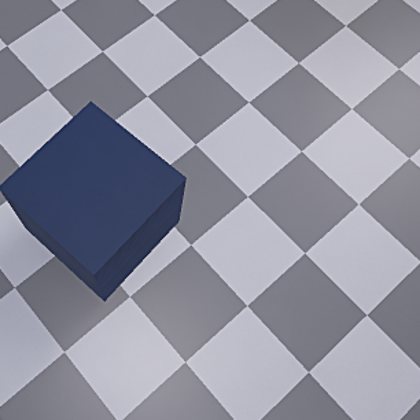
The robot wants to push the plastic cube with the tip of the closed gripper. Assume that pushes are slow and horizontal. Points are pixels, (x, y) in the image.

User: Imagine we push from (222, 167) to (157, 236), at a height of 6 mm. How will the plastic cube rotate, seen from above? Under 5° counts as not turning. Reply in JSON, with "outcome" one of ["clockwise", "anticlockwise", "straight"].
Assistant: {"outcome": "clockwise"}
